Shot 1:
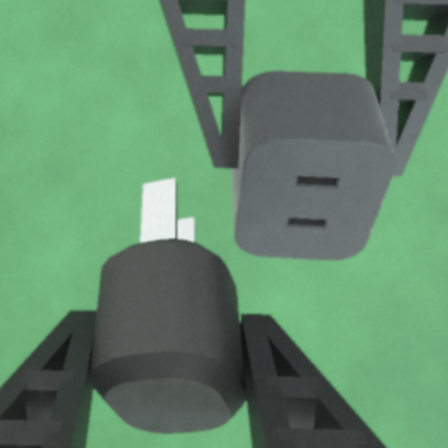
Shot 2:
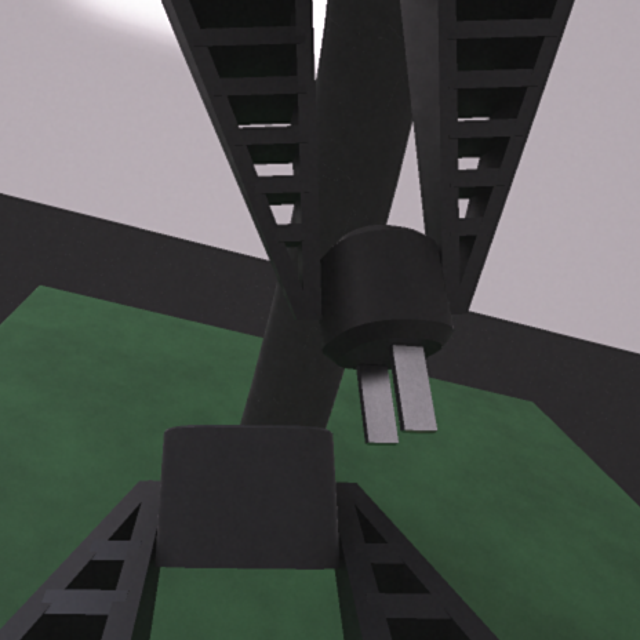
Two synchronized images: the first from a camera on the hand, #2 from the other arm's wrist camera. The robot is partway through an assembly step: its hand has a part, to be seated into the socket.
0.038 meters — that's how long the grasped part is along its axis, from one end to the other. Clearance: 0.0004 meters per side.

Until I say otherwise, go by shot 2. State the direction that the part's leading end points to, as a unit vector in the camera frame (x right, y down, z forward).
[0.03, 0.90, -0.43]
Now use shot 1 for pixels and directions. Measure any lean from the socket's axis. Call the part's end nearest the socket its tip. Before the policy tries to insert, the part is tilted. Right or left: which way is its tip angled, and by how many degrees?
Left, 2.5 degrees
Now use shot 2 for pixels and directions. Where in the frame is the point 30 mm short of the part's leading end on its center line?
(377, 286)
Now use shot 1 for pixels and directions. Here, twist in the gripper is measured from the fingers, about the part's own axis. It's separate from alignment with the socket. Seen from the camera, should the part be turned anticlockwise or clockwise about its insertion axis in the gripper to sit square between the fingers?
Clockwise
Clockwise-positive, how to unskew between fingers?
+17.7°
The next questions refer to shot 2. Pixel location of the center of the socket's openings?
(246, 442)
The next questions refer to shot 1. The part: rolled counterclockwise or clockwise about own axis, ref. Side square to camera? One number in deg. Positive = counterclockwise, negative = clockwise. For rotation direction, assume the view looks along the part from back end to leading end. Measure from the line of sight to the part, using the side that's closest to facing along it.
17.7
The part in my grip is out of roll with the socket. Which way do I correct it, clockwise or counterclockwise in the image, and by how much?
Clockwise, by 17.7°.
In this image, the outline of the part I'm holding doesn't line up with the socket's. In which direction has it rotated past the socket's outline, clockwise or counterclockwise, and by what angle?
Counterclockwise, 17.7°.
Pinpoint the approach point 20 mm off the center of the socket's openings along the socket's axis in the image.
(326, 297)
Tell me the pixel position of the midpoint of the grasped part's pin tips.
(170, 202)
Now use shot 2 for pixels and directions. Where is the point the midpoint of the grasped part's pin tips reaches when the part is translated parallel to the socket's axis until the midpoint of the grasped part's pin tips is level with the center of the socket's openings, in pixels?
(400, 444)
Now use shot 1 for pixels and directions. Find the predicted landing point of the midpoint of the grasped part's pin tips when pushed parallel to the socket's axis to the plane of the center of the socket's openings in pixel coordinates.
(170, 198)
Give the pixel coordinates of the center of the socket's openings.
(311, 203)
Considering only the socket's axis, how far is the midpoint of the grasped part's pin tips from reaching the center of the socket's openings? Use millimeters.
0.8 mm
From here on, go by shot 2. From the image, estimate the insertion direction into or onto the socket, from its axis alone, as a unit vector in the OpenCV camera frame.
[-0.01, 0.90, -0.43]
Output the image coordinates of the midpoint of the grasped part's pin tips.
(399, 439)
